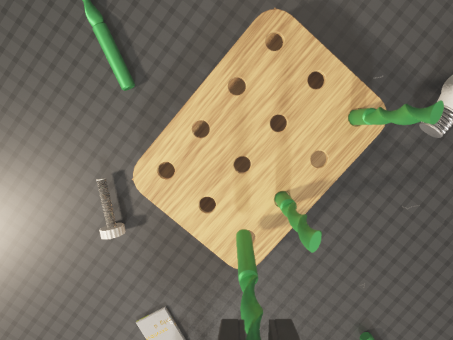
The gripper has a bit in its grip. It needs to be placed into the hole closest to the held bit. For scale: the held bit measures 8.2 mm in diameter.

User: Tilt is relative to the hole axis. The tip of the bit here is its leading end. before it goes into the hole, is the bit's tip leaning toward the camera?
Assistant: yes

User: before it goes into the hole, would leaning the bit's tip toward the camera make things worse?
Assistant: yes

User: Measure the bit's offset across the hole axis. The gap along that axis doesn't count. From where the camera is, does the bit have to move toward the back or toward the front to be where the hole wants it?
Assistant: back

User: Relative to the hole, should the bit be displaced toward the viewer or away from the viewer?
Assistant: Away from the viewer

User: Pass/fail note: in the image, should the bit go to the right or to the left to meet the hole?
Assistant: To the right

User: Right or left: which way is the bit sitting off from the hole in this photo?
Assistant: left
